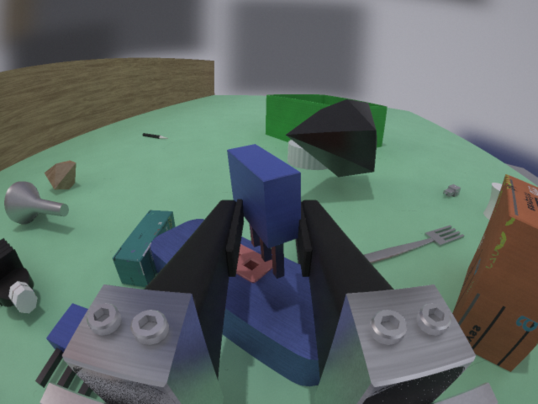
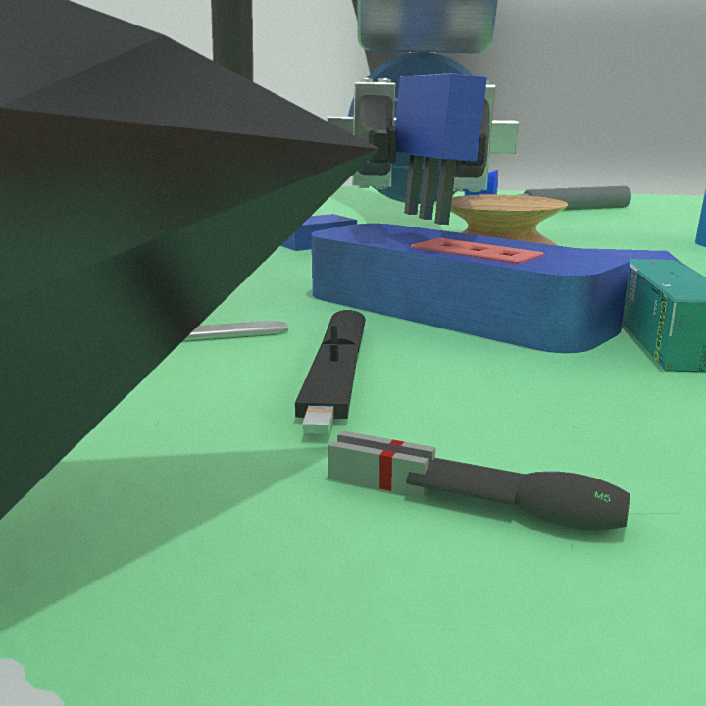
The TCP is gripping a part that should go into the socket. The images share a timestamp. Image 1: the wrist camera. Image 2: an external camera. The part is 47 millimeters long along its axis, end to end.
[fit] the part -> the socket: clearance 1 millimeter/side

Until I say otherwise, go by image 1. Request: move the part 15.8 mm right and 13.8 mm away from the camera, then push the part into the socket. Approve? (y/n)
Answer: No. That move goes the wrong way. Swing the part's upper end 5° right, pivoting on its tip. Twist it 27° counterclockwise, as seen from its upper end. Move the part 15.8 mm left and 13.8 mm away from the camera. Then guide it straight in.
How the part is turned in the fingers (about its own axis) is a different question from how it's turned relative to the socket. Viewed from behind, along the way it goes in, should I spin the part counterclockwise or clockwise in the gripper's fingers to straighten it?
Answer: clockwise
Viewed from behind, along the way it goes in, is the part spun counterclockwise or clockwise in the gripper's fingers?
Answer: counterclockwise
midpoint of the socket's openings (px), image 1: (233, 253)
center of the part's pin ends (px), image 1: (266, 258)
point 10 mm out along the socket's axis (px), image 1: (232, 237)
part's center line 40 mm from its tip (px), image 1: (260, 176)
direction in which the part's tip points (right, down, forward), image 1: [0.06, 0.87, 0.49]
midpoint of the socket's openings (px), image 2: (475, 248)
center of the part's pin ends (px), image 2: (425, 218)
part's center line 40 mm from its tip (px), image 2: (438, 98)
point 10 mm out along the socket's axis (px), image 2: (477, 218)
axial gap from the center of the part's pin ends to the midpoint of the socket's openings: 7.9 mm
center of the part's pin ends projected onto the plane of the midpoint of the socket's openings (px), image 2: (424, 241)
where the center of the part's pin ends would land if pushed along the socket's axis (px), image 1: (266, 271)
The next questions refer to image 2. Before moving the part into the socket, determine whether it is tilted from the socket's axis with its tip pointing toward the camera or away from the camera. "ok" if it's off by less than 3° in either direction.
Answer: ok
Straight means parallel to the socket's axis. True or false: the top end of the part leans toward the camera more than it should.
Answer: False
